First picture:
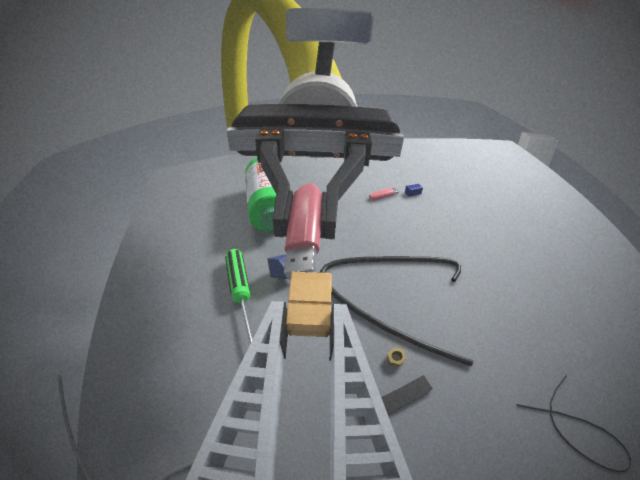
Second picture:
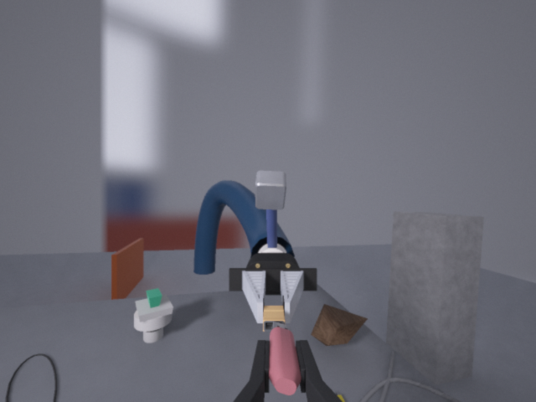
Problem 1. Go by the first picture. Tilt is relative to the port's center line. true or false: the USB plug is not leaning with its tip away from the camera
false
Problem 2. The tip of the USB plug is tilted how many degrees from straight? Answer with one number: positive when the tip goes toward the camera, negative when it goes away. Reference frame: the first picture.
-3.3°
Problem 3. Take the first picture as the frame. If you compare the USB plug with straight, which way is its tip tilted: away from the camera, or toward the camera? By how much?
Away from the camera, 3.3 degrees
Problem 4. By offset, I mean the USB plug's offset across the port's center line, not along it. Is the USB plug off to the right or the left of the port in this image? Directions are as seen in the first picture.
The left
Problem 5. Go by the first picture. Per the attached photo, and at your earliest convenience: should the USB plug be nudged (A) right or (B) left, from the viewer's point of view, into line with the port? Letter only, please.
A
